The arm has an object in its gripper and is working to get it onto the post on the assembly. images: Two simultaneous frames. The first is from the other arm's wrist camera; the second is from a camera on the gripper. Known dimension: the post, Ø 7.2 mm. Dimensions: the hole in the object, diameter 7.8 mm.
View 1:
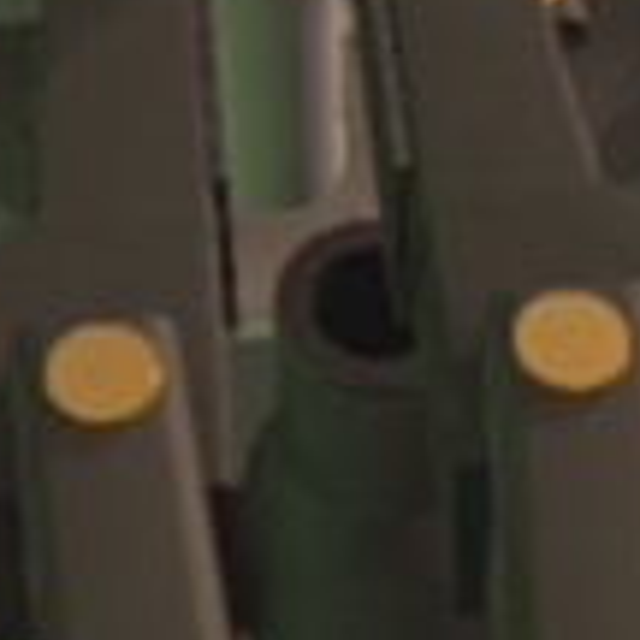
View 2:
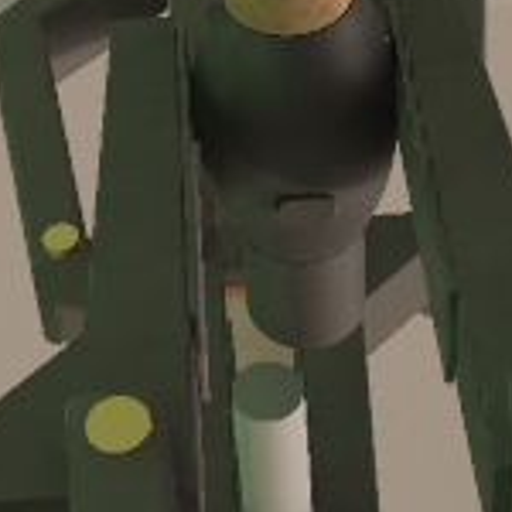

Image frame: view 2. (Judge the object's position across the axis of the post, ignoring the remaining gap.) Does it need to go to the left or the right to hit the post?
left
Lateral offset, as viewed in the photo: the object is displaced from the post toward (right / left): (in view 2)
Right
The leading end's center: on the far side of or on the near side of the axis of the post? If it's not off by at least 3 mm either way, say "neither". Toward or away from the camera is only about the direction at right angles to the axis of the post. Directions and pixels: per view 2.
far side
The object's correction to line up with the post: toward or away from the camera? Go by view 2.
Toward
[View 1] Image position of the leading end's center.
(377, 302)
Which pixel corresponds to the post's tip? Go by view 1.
(282, 160)
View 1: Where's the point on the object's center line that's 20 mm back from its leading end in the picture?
(380, 495)
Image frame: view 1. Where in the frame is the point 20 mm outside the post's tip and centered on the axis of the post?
(291, 359)
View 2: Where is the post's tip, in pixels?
(267, 390)
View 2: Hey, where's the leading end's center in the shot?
(306, 302)
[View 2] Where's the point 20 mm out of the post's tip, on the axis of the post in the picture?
(255, 255)
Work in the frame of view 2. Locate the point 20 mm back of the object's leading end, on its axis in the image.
(297, 164)
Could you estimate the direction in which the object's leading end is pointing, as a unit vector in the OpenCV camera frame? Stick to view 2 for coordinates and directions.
[0.10, 0.80, 0.59]
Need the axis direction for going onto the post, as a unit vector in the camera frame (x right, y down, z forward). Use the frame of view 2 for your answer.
[0.10, 0.80, 0.59]
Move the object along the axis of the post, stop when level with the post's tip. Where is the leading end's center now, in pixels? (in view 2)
(307, 320)
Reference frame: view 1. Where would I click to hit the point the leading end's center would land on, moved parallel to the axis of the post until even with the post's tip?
(377, 272)
